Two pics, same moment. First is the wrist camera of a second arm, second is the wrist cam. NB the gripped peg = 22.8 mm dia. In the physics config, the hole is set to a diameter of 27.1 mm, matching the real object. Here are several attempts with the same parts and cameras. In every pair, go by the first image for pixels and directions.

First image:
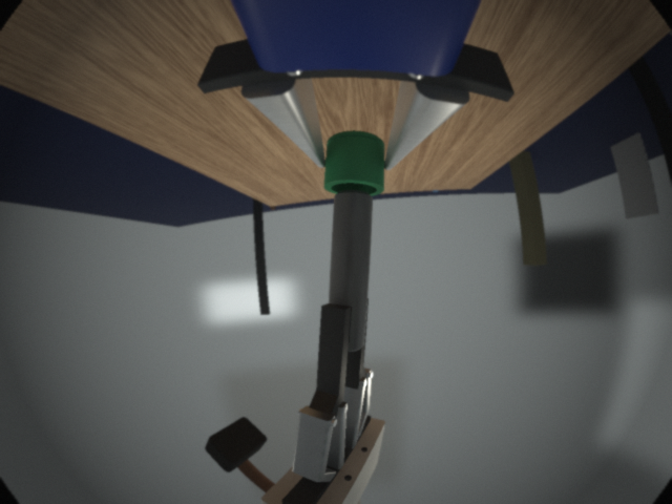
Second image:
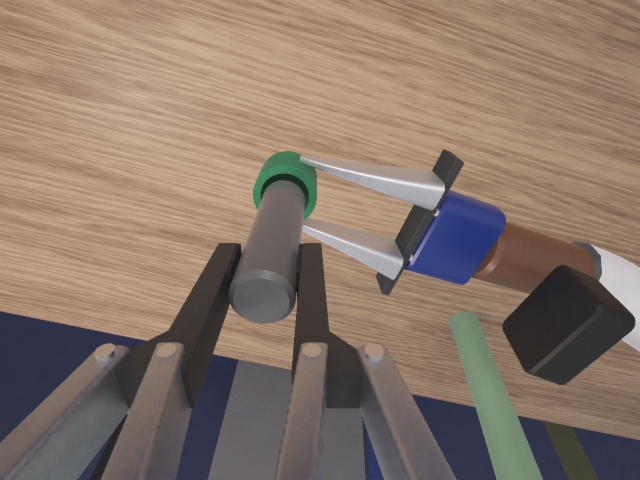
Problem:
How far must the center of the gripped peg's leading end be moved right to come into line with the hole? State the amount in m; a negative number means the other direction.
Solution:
0.0000
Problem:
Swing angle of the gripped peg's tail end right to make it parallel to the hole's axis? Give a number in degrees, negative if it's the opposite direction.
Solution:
0
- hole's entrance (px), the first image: (353, 189)
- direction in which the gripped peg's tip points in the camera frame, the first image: [0.06, -1.00, 0.01]

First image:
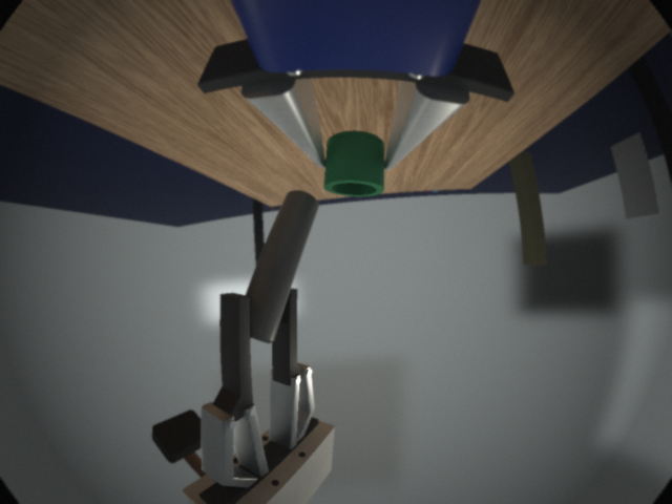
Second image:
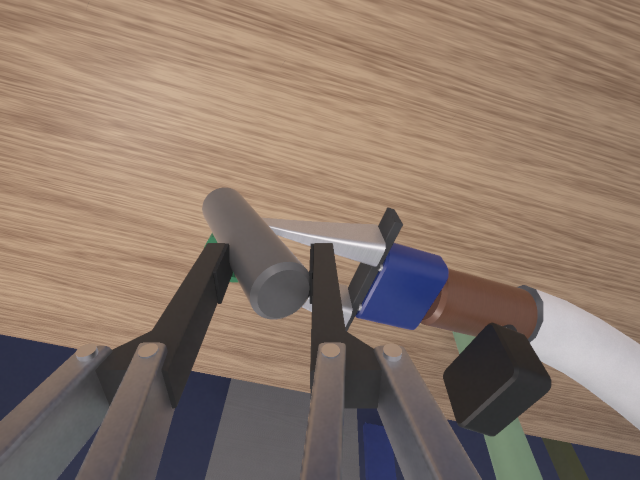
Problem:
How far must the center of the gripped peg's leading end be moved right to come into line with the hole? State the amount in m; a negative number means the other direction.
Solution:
0.0307
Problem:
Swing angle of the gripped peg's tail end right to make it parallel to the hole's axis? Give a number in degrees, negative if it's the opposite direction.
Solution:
13
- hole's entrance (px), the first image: (353, 189)
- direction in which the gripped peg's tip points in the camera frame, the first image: [0.25, -0.88, 0.39]

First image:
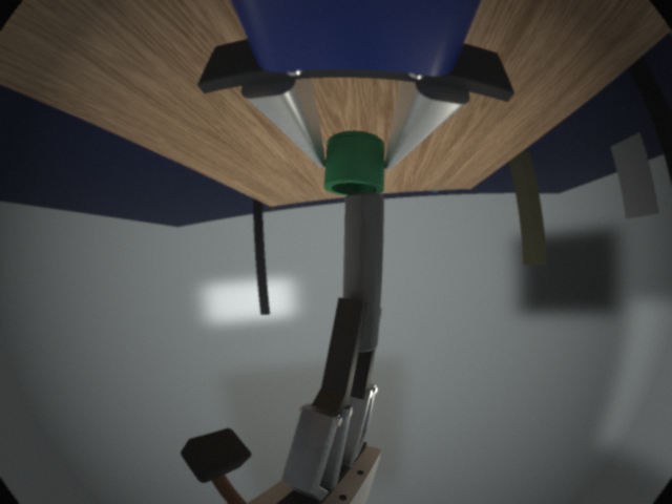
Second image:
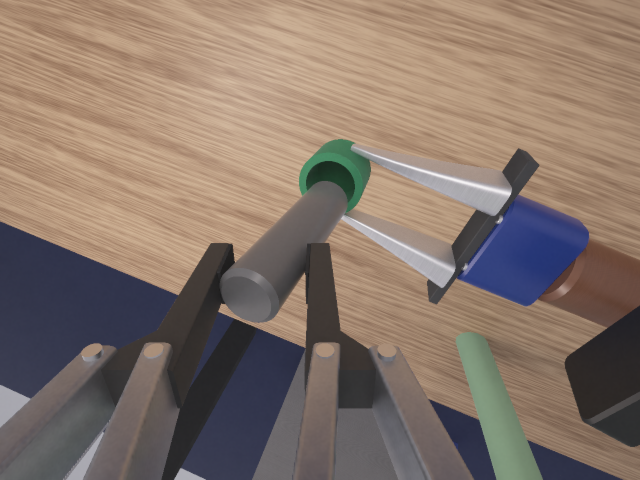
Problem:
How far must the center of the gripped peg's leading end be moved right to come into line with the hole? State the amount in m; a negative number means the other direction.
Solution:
-0.0065
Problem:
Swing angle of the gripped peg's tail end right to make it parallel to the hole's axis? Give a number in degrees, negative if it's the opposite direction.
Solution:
-1
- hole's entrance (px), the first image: (353, 189)
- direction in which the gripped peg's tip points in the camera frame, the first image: [0.03, -1.00, -0.06]
